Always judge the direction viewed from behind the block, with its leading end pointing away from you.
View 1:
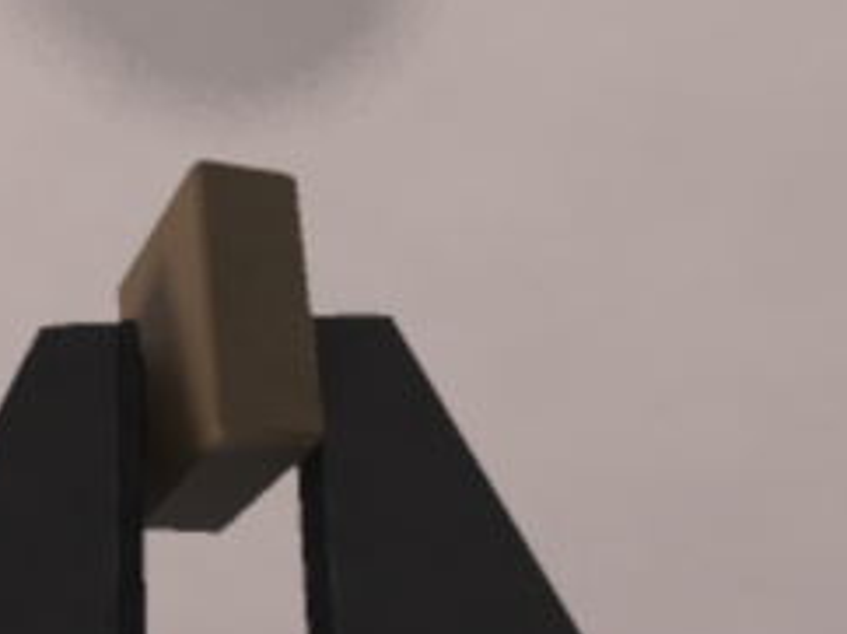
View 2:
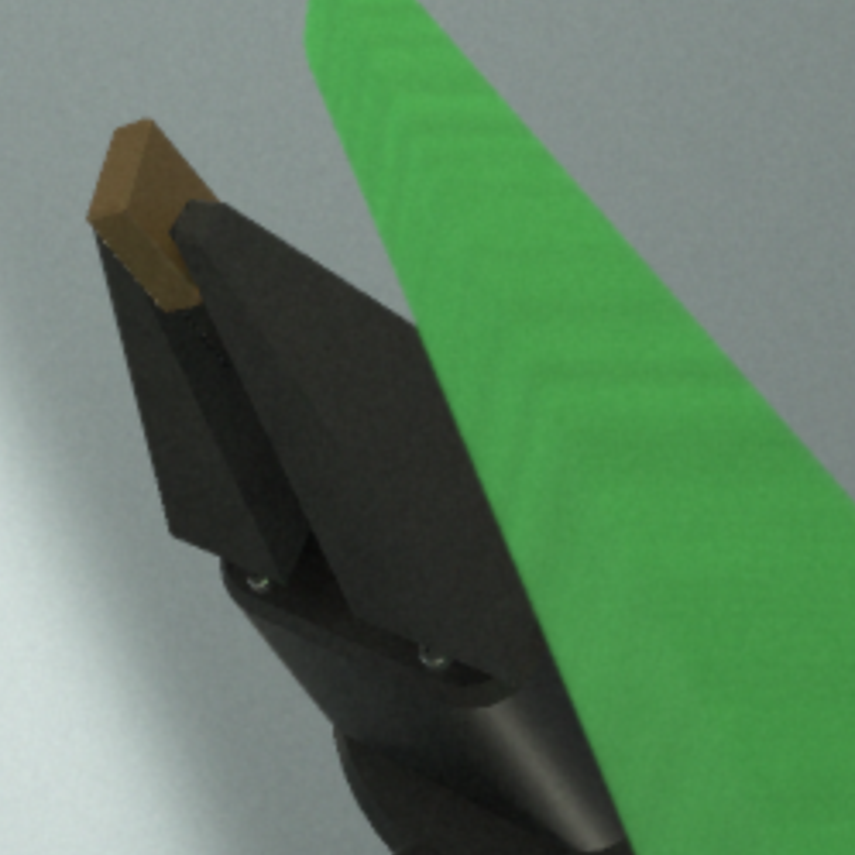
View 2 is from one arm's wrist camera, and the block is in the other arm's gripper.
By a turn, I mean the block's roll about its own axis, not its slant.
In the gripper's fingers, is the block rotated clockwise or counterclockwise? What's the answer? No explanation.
Clockwise

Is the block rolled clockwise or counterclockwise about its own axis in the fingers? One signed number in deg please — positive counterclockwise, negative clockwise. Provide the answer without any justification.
-22

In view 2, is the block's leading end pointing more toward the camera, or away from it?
Toward
